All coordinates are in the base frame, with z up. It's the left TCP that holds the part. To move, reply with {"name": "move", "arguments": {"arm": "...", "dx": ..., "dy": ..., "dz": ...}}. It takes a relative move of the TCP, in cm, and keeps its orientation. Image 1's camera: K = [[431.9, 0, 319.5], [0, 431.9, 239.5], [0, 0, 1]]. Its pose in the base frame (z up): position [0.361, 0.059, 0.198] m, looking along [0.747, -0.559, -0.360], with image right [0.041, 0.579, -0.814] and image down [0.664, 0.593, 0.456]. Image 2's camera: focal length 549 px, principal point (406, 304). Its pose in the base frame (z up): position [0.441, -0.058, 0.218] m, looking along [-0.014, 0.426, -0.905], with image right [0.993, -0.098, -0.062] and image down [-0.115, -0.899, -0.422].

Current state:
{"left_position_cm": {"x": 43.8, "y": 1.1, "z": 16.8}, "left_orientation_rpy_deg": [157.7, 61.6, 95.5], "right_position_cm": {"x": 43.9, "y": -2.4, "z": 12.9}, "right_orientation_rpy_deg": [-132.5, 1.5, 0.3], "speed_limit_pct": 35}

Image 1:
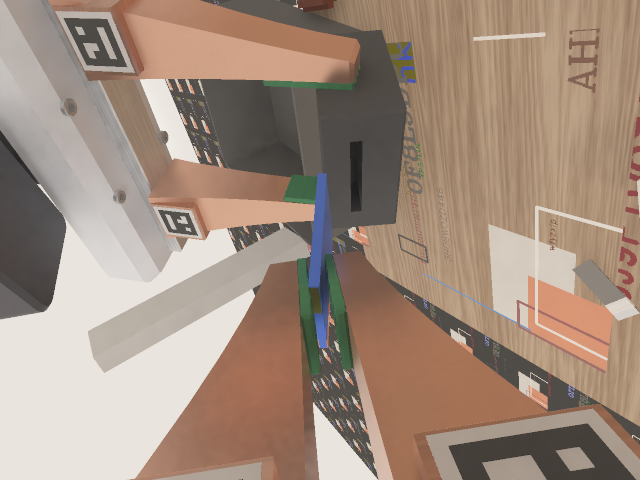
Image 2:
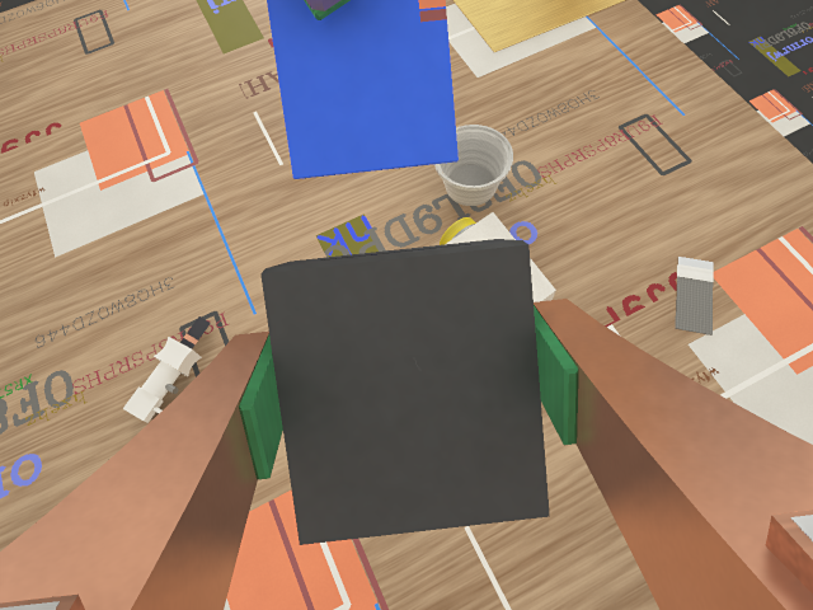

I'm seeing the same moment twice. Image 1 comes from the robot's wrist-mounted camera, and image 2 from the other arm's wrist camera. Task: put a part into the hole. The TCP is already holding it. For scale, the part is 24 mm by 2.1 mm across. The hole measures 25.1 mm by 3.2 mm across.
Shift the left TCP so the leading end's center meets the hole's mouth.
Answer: {"name": "move", "arguments": {"arm": "left", "dx": 0.1, "dy": -0.6, "dz": -1.4}}
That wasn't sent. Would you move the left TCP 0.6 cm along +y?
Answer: {"name": "move", "arguments": {"arm": "left", "dx": 0.0, "dy": 0.6, "dz": 0.0}}
